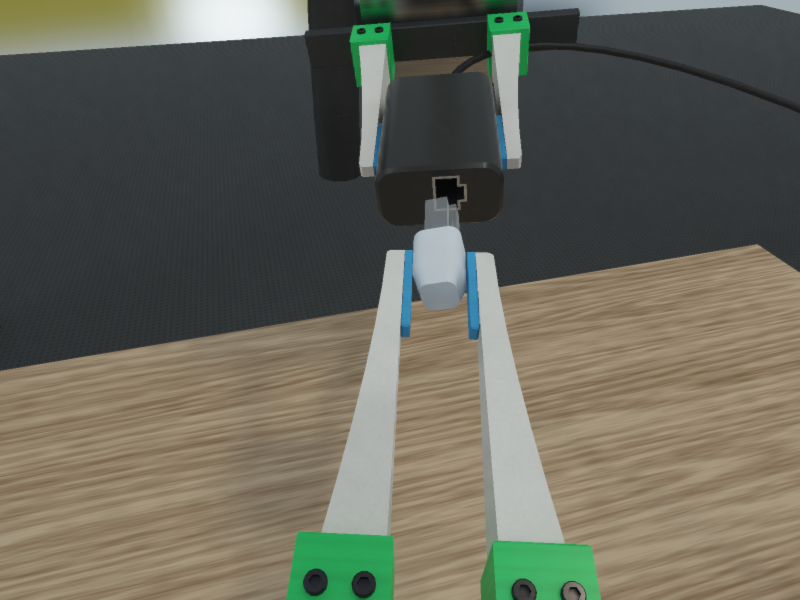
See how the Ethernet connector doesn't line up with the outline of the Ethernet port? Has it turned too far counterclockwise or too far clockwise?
counterclockwise
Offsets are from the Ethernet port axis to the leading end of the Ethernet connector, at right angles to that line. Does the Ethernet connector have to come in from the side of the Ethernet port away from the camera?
No
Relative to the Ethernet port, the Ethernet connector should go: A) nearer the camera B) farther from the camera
B
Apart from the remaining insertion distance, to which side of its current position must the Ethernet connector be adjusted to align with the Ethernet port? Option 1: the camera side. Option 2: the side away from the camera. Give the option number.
2
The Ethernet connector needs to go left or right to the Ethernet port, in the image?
Right
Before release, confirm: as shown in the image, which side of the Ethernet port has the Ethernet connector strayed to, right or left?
Left
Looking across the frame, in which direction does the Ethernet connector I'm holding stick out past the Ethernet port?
To the left.
